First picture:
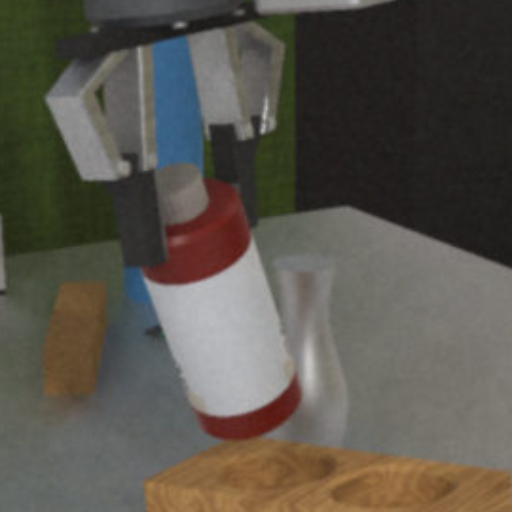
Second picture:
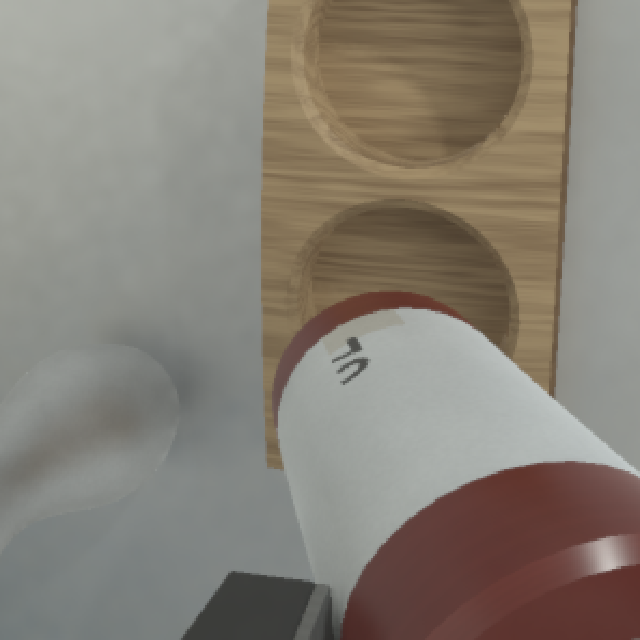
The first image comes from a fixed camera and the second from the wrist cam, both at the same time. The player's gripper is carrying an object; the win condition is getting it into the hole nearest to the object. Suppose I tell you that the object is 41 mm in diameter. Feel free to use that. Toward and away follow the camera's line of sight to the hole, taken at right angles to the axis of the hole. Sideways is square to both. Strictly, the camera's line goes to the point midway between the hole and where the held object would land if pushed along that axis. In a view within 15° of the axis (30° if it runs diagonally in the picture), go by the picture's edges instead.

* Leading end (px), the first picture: x=251, y=408
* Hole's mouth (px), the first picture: x=274, y=468
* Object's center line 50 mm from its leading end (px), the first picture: x=213, y=301
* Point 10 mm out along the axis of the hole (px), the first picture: x=272, y=443
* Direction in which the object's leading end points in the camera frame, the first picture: [0.27, 0.74, 0.62]
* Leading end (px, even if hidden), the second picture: x=384, y=396
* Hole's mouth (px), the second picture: x=400, y=315
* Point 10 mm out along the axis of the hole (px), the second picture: x=391, y=331
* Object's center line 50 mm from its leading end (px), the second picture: x=468, y=531
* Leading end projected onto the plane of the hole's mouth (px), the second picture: x=404, y=352
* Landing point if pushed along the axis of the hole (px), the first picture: x=256, y=466
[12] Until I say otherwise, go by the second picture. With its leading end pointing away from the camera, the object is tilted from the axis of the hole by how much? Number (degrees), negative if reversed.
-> 12
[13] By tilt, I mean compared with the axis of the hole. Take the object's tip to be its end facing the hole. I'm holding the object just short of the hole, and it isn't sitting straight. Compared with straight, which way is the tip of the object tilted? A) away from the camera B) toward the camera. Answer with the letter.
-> A
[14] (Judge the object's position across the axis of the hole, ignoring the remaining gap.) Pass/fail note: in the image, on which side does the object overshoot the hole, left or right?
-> Right
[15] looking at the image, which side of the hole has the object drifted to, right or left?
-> right
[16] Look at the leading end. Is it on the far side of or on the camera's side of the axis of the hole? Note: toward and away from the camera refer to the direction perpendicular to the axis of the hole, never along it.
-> Far side
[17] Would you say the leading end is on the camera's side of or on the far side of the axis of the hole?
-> Far side
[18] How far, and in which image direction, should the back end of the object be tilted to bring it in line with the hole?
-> 19° to the left
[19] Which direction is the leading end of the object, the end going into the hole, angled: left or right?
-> left
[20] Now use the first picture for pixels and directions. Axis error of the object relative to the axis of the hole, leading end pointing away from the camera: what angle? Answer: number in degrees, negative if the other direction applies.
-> 20
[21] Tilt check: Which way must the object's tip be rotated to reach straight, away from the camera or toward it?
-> The tip must be rotated 20° toward the camera.
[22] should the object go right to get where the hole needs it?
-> yes
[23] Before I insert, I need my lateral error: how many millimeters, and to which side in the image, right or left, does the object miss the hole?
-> 6.9 mm, left
